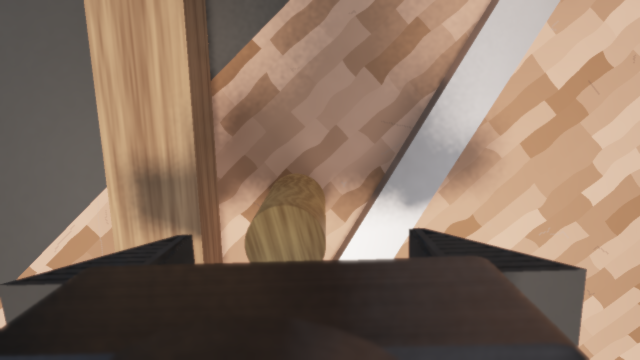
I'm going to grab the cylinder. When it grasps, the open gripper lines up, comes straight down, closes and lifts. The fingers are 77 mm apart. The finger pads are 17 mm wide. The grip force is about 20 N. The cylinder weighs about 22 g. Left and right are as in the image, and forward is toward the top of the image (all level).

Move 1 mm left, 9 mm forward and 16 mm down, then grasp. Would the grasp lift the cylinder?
Yes.

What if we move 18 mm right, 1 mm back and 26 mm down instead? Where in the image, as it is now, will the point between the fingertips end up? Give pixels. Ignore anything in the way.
[346, 232]

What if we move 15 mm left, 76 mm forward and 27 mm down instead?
[264, 42]

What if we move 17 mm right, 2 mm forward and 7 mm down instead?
[346, 240]

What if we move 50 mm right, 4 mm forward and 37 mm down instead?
[416, 214]
